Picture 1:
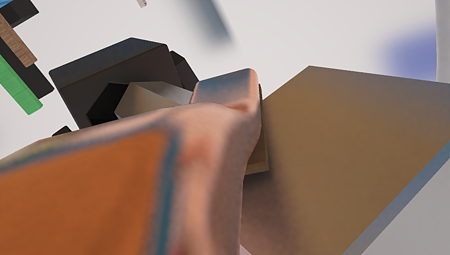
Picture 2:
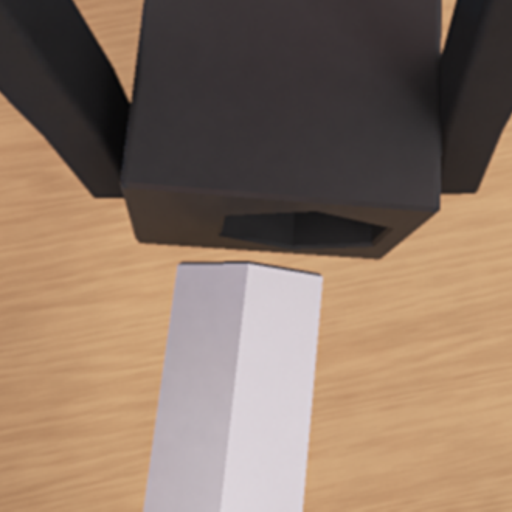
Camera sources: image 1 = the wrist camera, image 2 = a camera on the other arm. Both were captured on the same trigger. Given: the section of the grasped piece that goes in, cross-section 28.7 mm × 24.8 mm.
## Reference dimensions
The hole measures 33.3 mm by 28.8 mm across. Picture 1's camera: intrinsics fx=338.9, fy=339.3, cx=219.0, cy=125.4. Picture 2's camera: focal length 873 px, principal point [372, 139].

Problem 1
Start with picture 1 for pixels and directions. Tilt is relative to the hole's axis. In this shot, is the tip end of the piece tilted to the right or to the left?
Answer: It's tilted to the left.
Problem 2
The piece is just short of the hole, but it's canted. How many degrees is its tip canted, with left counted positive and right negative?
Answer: +2°
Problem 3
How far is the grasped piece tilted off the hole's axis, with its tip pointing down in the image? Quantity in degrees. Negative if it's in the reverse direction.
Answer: 2
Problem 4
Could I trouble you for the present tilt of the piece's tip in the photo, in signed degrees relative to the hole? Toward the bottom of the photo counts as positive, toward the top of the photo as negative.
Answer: +2°
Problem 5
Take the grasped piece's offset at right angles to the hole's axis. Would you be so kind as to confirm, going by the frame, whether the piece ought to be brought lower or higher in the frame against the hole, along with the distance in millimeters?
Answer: Lower, 3.9 mm
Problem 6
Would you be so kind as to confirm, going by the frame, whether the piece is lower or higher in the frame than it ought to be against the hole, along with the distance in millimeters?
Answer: Higher, 3.9 mm
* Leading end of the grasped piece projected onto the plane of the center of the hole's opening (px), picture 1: [141, 105]
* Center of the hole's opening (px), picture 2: [302, 232]
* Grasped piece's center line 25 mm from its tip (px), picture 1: [168, 122]
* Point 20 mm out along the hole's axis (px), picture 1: [138, 128]
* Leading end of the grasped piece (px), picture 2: [252, 273]
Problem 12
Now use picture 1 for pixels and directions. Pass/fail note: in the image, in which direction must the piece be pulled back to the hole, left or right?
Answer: Left
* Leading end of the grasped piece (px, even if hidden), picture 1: [146, 109]
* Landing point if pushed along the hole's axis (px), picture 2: [255, 230]
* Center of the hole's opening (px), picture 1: [125, 116]
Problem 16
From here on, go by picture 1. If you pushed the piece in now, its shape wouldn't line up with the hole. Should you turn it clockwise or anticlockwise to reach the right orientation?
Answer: Turn it clockwise.
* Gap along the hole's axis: 7.9 mm
